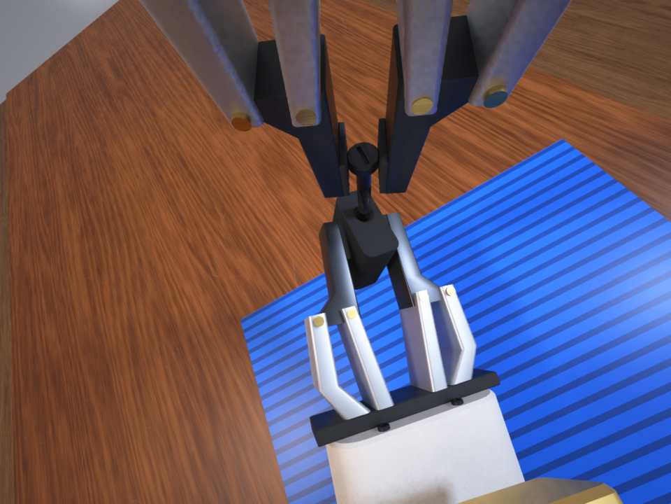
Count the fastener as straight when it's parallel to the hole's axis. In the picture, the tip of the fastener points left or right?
right

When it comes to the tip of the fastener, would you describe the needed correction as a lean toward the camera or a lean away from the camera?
Toward

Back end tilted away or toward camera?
toward

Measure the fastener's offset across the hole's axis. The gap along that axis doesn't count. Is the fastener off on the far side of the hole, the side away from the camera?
Yes
